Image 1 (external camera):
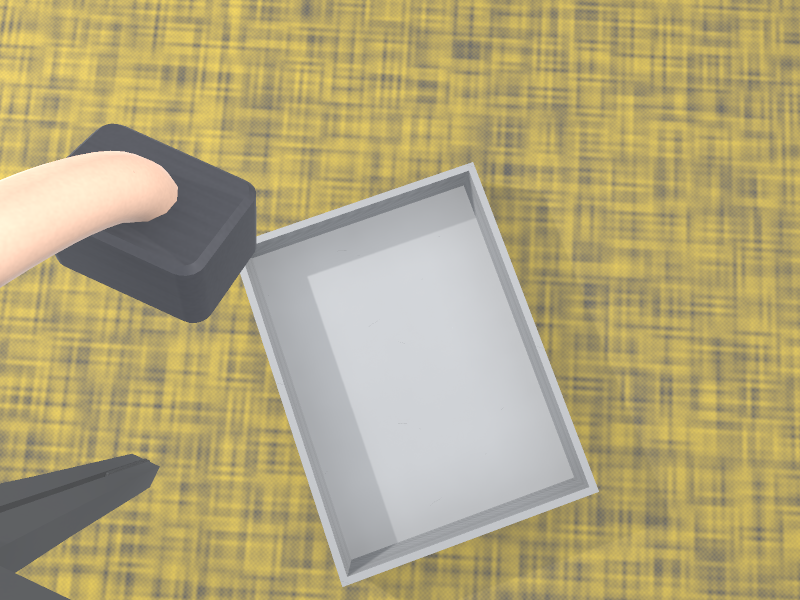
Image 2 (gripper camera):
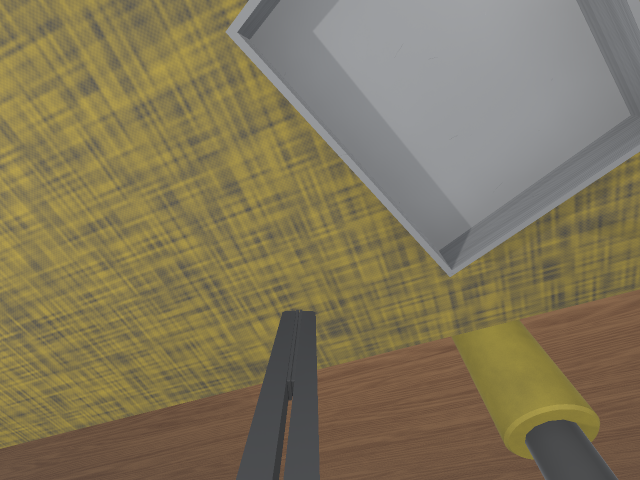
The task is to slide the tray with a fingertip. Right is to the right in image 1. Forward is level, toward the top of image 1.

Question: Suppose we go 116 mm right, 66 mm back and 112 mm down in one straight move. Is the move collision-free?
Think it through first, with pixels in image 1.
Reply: Path of the gripper's tip: [143, 469] to [429, 553]
Height above the table: 117 mm to 6 mm
After 144 mm, a finger hits the tray at [400, 557].
Answer: No
